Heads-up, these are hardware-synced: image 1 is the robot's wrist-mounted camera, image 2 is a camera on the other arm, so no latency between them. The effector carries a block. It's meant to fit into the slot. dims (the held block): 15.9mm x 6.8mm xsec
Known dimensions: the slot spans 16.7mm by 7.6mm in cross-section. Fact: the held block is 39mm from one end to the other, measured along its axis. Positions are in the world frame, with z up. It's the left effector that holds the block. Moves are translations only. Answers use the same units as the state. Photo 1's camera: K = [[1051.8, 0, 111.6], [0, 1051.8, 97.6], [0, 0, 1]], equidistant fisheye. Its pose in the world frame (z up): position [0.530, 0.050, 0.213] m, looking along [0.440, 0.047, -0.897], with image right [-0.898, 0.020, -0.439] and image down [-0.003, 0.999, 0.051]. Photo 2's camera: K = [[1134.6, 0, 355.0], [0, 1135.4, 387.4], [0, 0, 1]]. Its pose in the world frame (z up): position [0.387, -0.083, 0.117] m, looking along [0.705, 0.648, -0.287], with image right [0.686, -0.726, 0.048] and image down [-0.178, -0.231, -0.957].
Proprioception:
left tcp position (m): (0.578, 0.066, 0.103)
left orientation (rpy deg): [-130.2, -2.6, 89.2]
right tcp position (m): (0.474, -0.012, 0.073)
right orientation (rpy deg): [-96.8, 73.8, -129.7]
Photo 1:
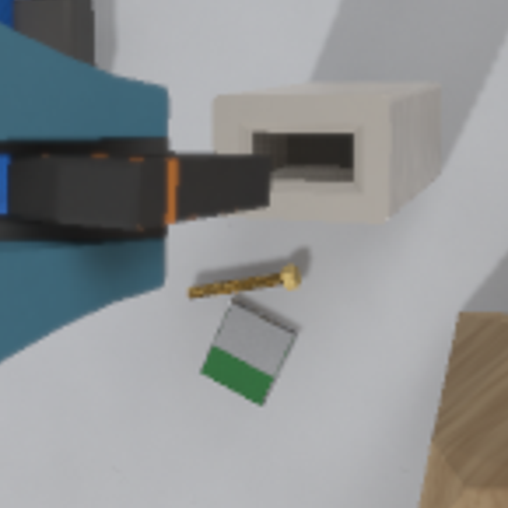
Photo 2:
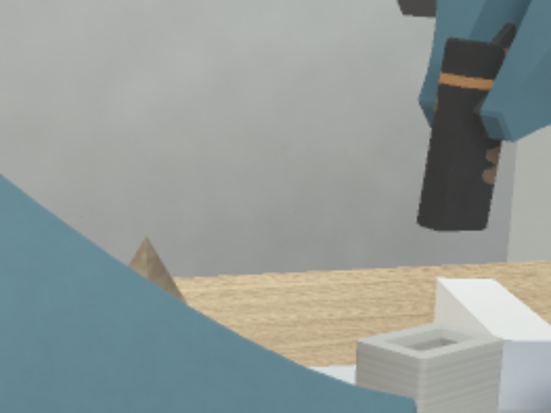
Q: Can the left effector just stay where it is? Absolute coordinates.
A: (0.578, 0.066, 0.103)
